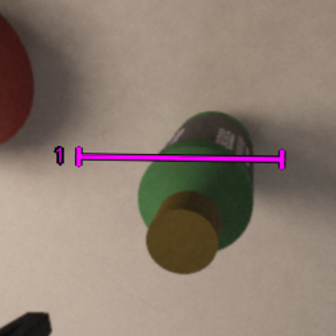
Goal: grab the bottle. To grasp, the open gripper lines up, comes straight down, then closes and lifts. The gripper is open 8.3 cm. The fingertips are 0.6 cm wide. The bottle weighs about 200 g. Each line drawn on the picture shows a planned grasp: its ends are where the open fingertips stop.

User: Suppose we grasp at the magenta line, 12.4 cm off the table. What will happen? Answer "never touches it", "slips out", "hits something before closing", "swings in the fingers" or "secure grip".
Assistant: never touches it
